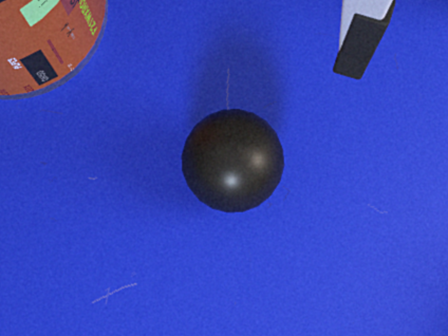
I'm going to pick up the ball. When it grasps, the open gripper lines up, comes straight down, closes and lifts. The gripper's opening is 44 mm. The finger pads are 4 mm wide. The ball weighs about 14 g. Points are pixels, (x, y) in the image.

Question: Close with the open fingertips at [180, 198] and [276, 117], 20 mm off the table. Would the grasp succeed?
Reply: Yes.
